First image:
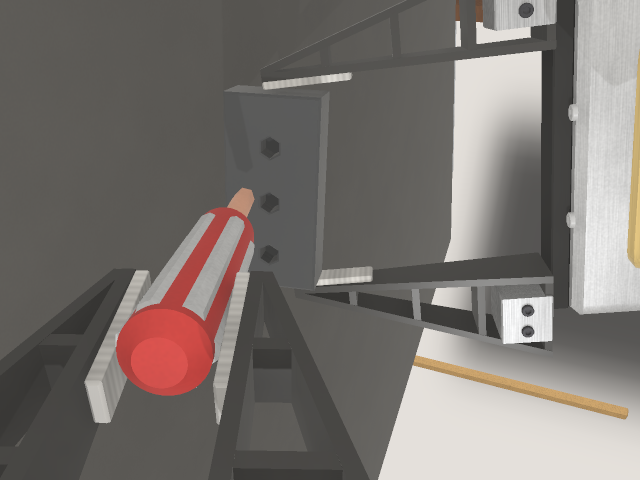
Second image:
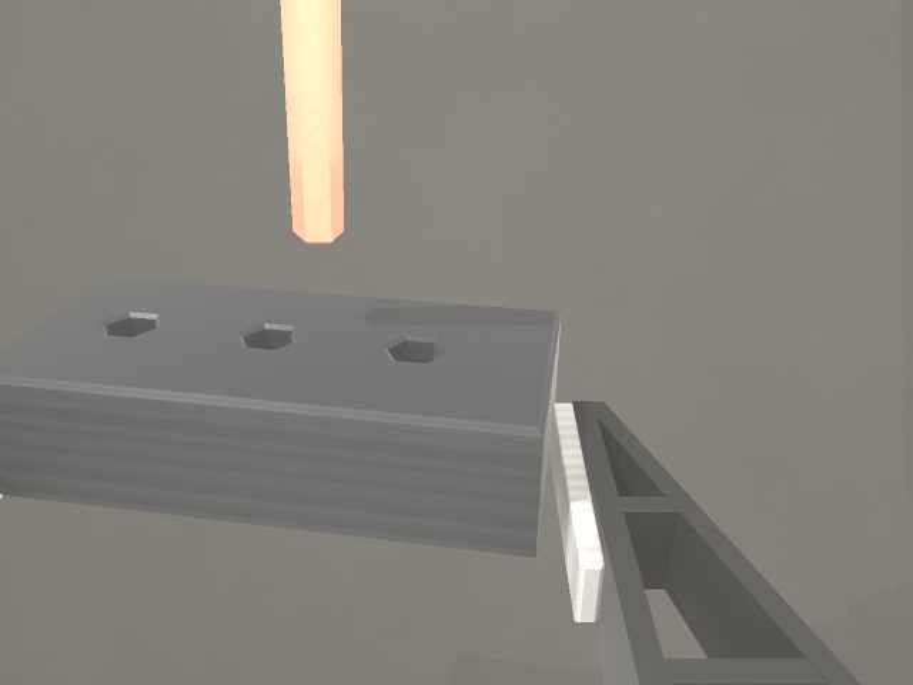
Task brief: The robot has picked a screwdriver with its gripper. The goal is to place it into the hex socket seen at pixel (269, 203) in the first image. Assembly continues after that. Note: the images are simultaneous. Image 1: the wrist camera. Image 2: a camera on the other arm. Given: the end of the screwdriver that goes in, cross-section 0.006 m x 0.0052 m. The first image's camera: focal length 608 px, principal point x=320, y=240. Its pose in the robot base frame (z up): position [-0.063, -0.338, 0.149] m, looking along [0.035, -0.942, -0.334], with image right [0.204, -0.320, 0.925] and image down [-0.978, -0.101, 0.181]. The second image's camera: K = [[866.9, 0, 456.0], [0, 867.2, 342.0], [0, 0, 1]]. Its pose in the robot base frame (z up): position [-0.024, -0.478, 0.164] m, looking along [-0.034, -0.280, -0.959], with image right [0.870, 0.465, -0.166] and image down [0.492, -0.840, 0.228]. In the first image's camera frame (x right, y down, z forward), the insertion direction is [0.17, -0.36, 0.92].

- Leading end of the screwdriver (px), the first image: x=244, y=196
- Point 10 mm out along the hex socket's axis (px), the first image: x=261, y=213
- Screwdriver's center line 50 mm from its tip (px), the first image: x=219, y=246
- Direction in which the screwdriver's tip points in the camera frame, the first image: [0.00, -0.29, 0.96]
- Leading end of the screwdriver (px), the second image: x=318, y=233
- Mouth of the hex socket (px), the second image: x=269, y=336
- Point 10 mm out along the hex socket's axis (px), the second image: x=262, y=258
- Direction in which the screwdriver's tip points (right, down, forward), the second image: [-0.06, 0.80, 0.59]
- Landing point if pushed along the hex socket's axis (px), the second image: x=324, y=324
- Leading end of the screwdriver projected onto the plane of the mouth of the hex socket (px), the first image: x=255, y=185
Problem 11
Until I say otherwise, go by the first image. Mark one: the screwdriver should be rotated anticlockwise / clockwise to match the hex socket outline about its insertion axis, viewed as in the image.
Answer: clockwise
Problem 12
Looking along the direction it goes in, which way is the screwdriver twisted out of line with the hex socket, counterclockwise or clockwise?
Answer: It's twisted 17.2° counterclockwise out of line.
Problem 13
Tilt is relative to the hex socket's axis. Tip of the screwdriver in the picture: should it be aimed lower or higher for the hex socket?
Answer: higher
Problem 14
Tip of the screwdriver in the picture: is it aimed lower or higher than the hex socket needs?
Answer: lower
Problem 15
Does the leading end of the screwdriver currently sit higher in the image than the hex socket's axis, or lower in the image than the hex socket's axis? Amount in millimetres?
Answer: Higher, 6 mm
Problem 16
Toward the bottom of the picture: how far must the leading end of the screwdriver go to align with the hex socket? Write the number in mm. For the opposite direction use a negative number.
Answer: 6
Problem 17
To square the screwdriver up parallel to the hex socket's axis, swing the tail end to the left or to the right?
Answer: Left
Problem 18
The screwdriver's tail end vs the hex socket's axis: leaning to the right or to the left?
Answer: Right
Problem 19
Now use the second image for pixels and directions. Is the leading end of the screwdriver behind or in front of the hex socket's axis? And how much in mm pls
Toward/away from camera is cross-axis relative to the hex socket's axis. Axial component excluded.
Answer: Behind, 2 mm
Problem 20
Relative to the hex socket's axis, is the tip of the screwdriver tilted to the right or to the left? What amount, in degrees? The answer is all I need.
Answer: Left, 0.8 degrees
